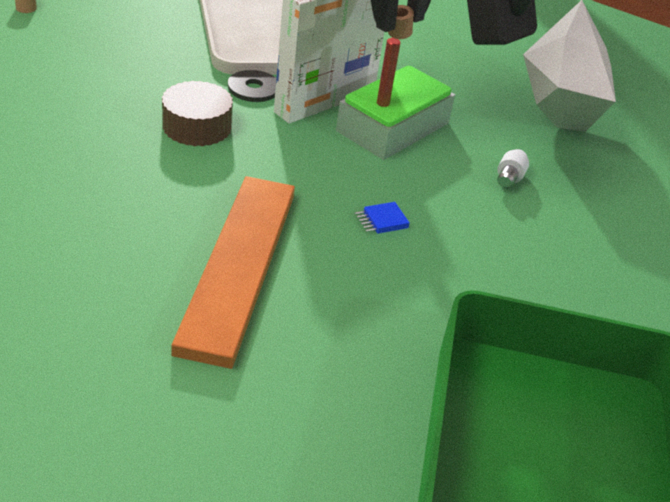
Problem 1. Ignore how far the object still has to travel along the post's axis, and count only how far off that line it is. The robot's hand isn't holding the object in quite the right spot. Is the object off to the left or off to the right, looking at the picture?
It's off to the right.
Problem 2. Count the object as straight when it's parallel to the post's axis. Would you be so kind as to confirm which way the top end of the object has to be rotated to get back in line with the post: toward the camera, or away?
Away
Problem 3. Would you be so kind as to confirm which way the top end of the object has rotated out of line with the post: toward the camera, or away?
Toward
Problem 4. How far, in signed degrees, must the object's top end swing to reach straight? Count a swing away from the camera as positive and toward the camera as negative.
+10°
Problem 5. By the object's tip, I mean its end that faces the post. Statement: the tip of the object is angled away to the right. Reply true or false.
true
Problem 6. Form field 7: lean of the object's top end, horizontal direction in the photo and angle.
Left, 7°
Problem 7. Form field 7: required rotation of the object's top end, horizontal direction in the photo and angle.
Right, 7°
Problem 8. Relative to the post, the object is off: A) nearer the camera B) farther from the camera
A
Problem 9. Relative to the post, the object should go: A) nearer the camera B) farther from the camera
B
